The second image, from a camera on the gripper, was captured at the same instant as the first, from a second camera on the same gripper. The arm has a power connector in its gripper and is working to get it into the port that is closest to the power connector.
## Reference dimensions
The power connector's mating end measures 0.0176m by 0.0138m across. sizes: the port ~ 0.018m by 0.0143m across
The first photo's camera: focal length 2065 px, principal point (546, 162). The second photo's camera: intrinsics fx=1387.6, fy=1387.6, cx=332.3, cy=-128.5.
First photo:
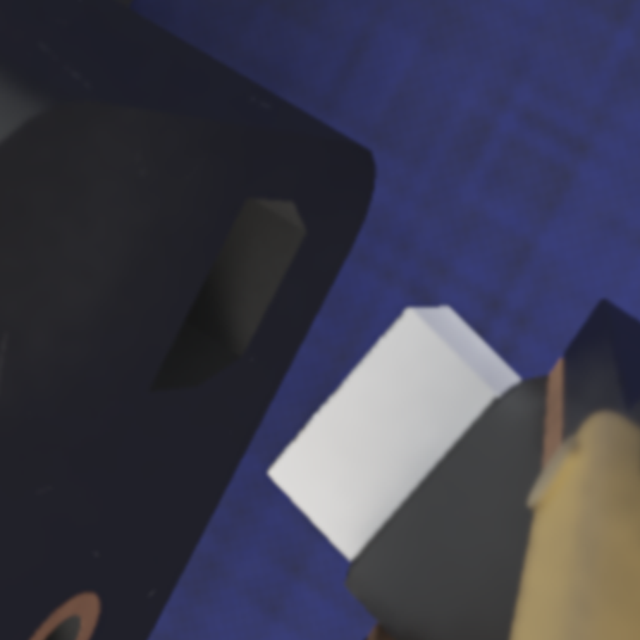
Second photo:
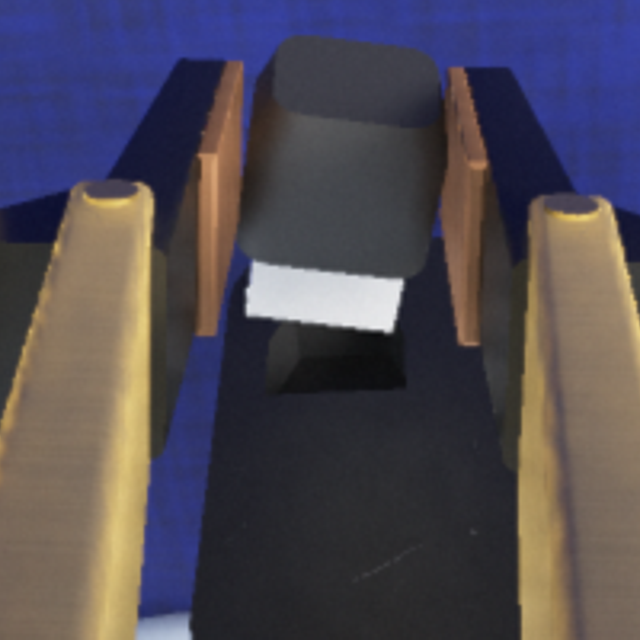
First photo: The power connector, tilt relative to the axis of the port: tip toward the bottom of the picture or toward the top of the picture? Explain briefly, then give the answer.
Tip at (371, 385)
10 mm back along its center line: (456, 472)
If it were straight, that would be at (472, 448)
The difference has a component of 28.4 px toward the bottom of the picture
At about 12.7 px/mm, that's 28.4 / 12.7 = 2.2 mm
Its back end leans asin(2.2 / 10) = 13° that way, so its tip points toward the top of the picture
=> up

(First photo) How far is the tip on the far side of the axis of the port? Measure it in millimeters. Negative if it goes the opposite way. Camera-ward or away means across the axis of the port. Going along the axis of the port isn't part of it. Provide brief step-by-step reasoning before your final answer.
The first photo: tip at (371, 385), port at (237, 295)
The second photo: tip at (321, 280), port at (336, 347)
Let g be the gap along the axis, d the offset away from the first photo's camera, and s the offset downward in the first photo
s ≈ 0.4 mm
In the first photo it looks 13.0 mm out along the axis: 0.92 g + 0.39 d = 13.0
In the second photo it looks 8.0 mm out along the axis: 0.66 g + 0.7 d - 0.29 s = 8.0
Solving: g = 15.4 mm, d = -2.9 mm
=> -2.9

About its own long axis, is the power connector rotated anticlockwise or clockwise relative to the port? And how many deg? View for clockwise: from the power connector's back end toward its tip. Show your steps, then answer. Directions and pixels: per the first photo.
Across its tip, its midline runs from (303, 463) to (440, 305)
Matched to the port, that would run from (303, 463) to (440, 305)
So it's rolled about 0°
=> 0°
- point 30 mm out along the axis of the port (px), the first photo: (530, 479)
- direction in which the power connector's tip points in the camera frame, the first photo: [-0.70, -0.66, 0.27]
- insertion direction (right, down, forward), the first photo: [-0.83, -0.47, 0.30]
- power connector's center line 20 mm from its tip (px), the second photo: (342, 159)
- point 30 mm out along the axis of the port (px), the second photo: (311, 175)
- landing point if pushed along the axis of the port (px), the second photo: (333, 364)
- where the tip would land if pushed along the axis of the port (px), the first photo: (223, 291)

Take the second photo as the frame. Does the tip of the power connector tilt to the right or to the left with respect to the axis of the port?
left

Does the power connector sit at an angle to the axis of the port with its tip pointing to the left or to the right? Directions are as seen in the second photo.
left
